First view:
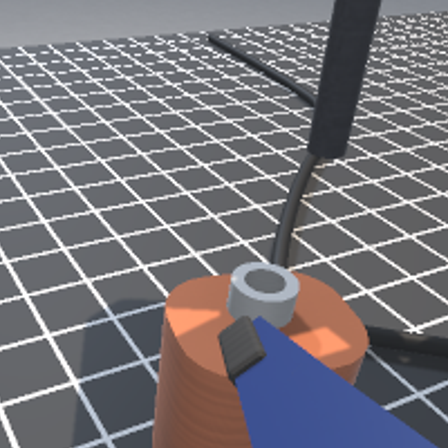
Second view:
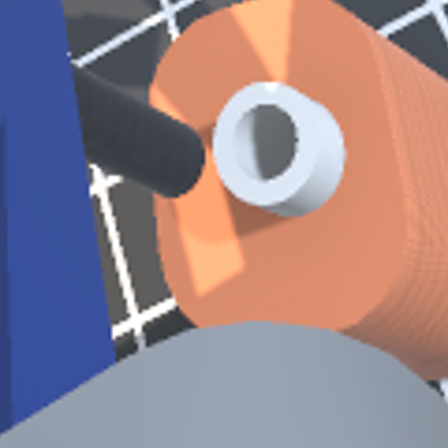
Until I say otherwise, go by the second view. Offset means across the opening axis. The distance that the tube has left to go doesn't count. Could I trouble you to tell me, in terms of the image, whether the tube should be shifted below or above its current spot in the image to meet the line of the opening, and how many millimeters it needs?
Above, 5.6 mm
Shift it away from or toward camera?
Away
